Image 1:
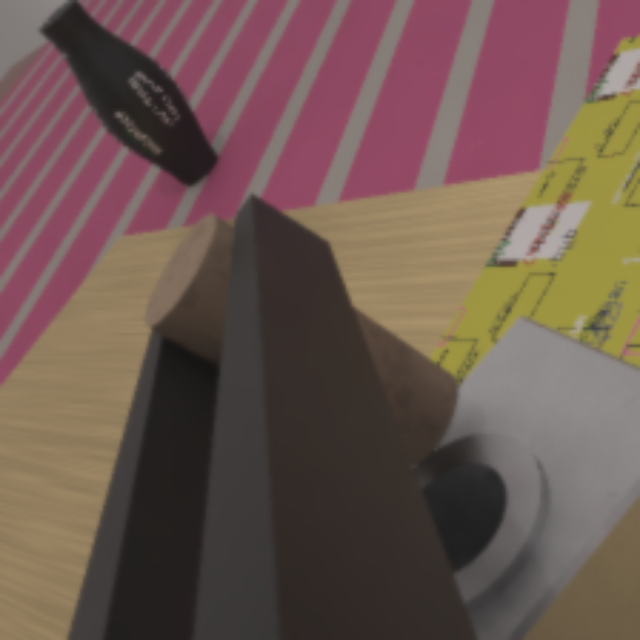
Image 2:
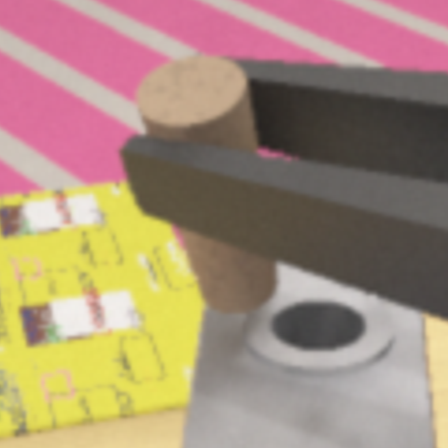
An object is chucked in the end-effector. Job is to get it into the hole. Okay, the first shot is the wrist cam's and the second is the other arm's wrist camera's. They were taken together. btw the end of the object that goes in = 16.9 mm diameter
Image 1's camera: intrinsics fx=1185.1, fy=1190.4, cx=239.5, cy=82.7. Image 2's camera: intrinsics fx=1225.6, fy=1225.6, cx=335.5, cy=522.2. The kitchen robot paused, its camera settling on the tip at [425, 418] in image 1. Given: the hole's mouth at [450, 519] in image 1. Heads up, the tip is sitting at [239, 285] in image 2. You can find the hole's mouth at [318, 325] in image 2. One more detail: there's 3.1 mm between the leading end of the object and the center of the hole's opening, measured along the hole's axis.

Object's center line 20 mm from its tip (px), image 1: [314, 351]
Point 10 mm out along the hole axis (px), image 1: [405, 472]
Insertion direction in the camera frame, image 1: [0.64, 0.72, 0.28]
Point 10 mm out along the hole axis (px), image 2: [318, 277]
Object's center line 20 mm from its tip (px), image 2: [218, 201]
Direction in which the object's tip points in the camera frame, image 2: [0.12, 0.57, 0.81]
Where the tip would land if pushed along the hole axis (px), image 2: [240, 299]
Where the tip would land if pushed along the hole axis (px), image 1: [437, 432]

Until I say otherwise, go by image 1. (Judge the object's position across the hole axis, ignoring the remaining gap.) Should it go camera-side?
Yes.

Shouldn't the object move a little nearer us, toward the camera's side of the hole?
Yes

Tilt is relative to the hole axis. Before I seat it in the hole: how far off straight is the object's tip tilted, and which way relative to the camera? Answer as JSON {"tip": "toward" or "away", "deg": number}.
{"tip": "toward", "deg": 6.2}

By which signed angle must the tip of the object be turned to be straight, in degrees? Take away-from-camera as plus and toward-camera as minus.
+6.2°

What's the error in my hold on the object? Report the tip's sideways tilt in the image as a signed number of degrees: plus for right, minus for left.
14.6°

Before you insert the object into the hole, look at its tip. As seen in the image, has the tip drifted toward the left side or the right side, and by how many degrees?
The right side, 14.6 degrees

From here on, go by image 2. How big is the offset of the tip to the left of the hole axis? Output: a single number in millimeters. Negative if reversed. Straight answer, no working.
14.6

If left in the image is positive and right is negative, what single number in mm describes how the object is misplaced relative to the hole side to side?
+14.6 mm
